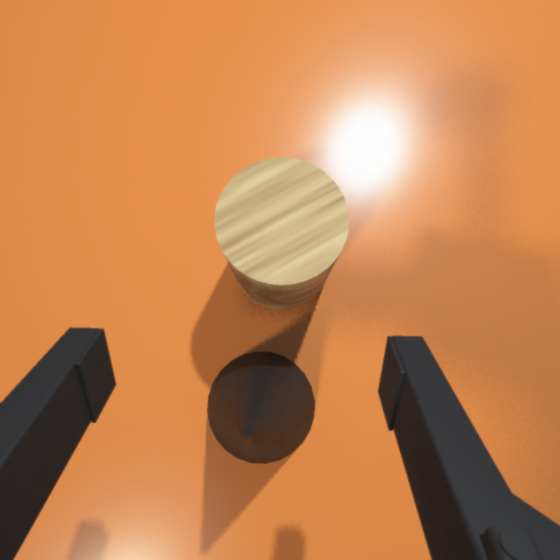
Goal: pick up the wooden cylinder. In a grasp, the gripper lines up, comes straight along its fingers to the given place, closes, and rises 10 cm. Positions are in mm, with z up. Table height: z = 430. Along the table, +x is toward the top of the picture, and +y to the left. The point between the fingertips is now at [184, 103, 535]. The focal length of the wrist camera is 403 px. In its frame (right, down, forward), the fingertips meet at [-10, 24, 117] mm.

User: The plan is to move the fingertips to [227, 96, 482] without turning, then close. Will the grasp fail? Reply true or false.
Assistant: false

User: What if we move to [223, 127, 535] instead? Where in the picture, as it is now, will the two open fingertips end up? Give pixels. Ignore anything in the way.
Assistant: [43, 229] and [296, 235]

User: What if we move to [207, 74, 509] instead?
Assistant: [222, 296] and [437, 301]

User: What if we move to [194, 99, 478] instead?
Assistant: [174, 337] and [356, 342]

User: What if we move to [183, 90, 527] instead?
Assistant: [162, 361] and [418, 367]
